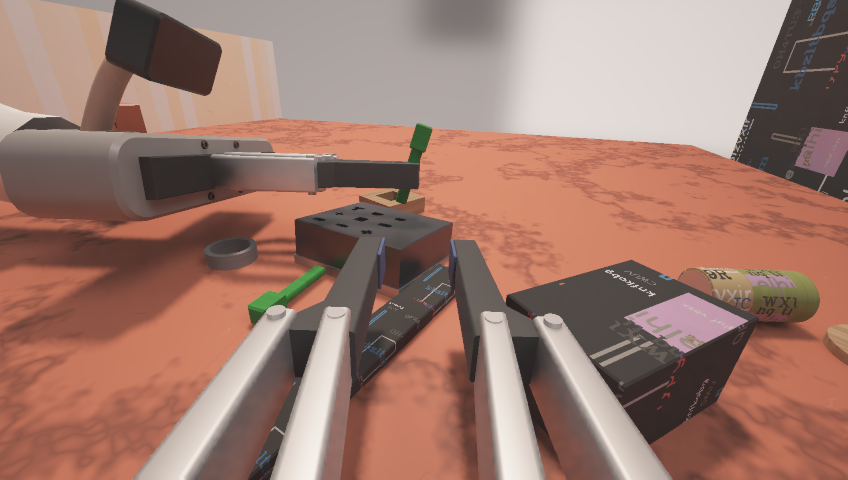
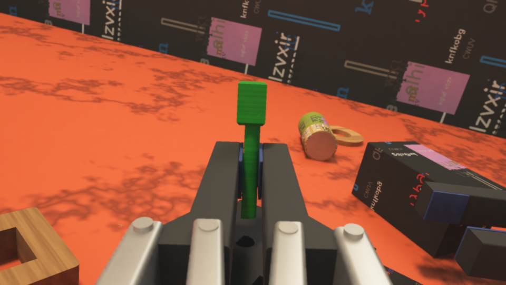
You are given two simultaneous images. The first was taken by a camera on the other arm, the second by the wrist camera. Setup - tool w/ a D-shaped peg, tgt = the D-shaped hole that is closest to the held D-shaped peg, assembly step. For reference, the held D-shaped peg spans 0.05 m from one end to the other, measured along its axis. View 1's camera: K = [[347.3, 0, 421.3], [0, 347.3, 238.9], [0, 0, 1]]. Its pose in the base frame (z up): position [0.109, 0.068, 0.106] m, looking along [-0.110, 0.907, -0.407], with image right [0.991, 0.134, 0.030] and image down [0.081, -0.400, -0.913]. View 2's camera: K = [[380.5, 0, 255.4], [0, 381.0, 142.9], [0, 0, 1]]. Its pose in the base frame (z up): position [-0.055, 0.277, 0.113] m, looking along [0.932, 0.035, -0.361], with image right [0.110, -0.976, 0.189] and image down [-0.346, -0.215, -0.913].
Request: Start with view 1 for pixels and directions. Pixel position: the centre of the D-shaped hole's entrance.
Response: (400, 219)
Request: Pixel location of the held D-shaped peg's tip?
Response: (400, 202)
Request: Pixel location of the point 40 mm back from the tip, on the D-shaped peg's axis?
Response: (420, 141)
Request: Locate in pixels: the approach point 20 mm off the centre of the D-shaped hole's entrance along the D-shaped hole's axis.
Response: (402, 189)
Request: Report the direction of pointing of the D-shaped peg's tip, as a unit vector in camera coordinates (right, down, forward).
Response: [-0.32, 0.91, 0.27]
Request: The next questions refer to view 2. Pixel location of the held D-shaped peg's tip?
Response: (246, 216)
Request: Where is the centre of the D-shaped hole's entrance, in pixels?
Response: (244, 241)
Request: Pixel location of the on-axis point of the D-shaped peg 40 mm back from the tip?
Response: (251, 109)
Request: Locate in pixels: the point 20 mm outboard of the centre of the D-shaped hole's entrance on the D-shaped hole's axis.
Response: (250, 194)
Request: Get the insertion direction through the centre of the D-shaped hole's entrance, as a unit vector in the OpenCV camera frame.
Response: [-0.11, 0.94, 0.32]
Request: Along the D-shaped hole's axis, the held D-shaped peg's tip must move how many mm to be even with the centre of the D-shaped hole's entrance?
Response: 11.2 mm
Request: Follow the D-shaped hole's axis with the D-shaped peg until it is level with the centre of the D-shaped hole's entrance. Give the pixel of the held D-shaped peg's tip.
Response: (243, 241)
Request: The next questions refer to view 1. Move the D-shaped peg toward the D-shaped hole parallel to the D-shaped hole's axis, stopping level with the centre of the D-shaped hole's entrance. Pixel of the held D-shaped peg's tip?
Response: (399, 218)
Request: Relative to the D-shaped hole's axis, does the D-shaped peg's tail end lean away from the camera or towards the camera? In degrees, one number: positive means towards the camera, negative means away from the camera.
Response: -2.5
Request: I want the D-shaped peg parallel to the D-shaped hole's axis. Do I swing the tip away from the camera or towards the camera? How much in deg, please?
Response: away, 2.5 deg
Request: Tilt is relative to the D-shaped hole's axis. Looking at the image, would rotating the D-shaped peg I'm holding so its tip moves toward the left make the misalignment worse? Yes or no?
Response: Yes
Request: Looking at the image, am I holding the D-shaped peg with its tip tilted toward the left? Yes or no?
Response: Yes
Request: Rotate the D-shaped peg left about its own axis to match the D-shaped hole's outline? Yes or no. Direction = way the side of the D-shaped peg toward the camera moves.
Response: yes
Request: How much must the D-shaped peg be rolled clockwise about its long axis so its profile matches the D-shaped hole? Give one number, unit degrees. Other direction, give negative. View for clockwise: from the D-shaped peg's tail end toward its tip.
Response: 28.2
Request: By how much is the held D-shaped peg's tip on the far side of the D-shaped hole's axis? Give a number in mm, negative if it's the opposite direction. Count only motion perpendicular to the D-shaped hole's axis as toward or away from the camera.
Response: 0.5
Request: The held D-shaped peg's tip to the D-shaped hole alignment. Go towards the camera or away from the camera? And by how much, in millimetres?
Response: towards, 0.5 mm
